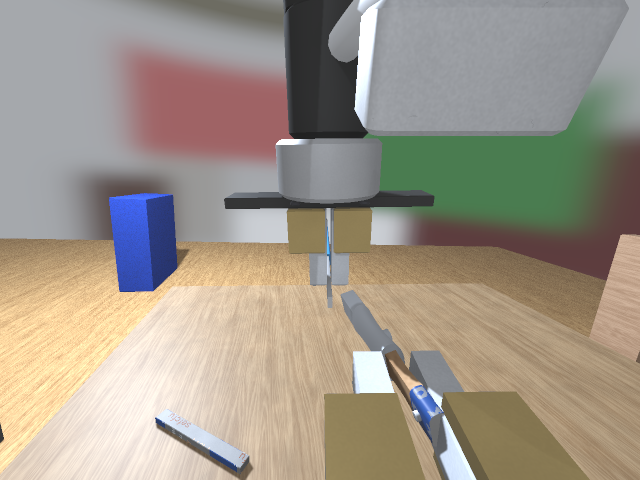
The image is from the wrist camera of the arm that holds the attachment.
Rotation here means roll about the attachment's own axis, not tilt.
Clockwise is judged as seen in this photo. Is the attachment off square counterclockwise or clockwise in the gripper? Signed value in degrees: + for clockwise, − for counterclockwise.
-13
